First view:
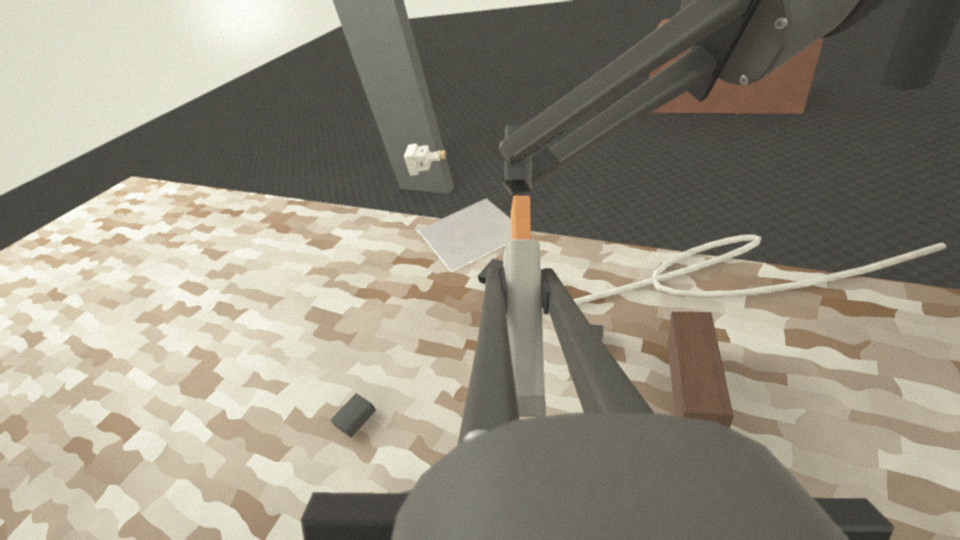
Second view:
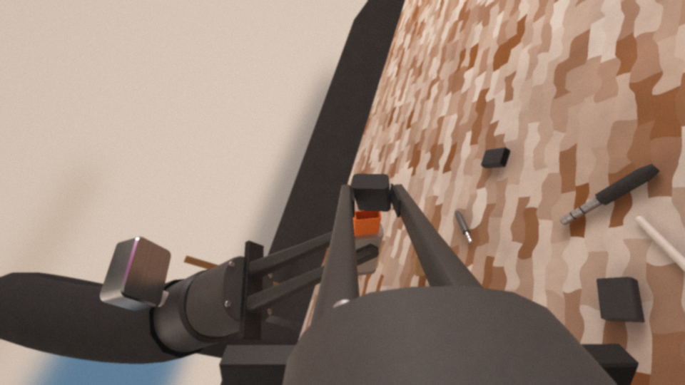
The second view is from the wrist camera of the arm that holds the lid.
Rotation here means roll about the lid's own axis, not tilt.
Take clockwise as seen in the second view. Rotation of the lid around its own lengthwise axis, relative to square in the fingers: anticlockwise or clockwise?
clockwise
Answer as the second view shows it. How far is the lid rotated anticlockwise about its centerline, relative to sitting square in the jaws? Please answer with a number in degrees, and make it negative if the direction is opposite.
-9
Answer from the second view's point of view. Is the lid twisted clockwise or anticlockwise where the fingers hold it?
clockwise
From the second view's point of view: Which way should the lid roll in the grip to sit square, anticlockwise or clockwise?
anticlockwise
